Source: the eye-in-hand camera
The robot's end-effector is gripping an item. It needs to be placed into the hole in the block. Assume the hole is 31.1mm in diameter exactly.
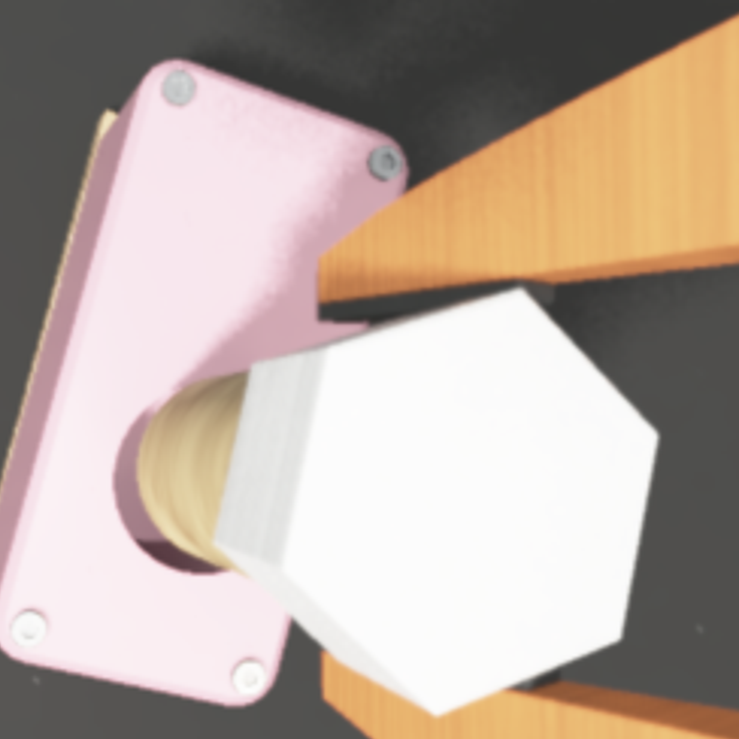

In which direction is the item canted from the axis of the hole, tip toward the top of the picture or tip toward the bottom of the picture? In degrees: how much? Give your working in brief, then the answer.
Tip at [225, 467]
50 mm back along its center line: [341, 481]
If it were straight, that would be at [340, 500]
The difference has a component of 18.3 px toward the top of the picture
At about 8.65 px/mm, that's 18.3 / 8.65 = 2.1 mm
Its tail end leans asin(2.1 / 50) = 2° that way, so its tip points toward the bottom of the picture
Final answer: 2° down
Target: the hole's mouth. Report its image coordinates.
[207, 480]
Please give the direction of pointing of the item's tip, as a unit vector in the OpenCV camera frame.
[-0.26, 0.03, 0.96]
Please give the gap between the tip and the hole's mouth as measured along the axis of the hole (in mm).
3.4
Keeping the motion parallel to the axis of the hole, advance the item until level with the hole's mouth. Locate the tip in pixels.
[219, 465]
